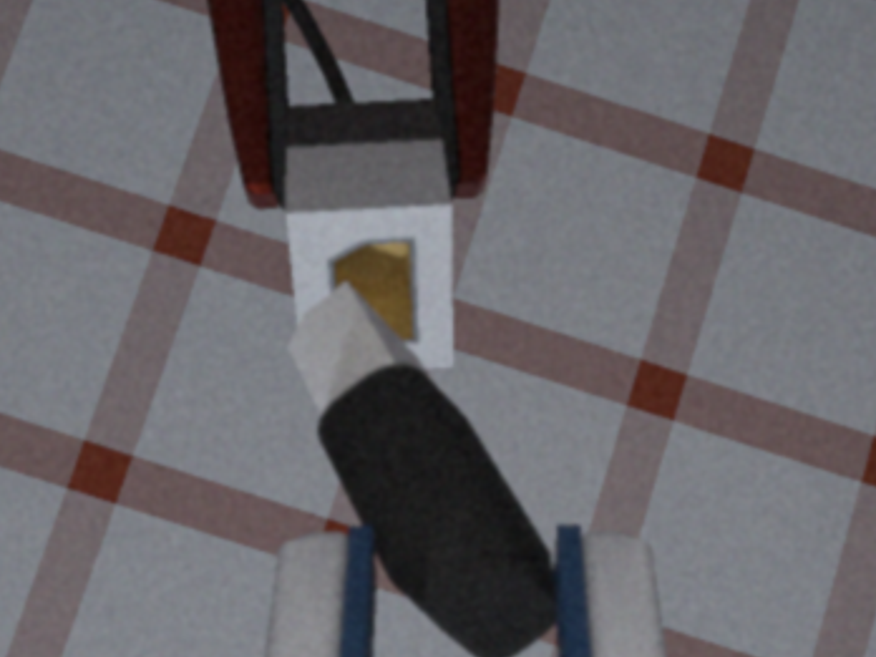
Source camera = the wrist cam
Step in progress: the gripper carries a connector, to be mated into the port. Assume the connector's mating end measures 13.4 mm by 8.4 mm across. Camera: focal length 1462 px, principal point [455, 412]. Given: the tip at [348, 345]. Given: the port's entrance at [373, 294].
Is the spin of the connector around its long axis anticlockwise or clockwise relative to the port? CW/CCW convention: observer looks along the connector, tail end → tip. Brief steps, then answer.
Across its tip, its midline runs from [313, 372] to [382, 319]
Matched to the port, that would run from [306, 356] to [389, 334]
So it's rolled about 31° anticlockwise
So: anticlockwise
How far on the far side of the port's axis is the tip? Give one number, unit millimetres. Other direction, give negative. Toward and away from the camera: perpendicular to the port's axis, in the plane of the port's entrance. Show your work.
Tip at [348, 345], port at [373, 294]
Gap along the axis ≈ 24.2 mm
Pushed straight in, it lands at [341, 205]
Its miss has a component of 90.1 px nearer to the camera
Scale that way ≈ 7.43 px/mm
Offset = 90.1 / 7.43 = 12.1 mm
So: -12.1
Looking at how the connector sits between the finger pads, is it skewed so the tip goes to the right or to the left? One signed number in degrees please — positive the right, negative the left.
-23
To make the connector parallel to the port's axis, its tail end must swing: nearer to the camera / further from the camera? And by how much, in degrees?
nearer, 1°
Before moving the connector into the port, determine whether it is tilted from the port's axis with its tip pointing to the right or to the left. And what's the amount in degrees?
left, 18°
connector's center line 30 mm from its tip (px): [470, 563]
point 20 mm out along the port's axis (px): [382, 410]
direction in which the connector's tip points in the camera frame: [-0.38, -0.62, 0.68]
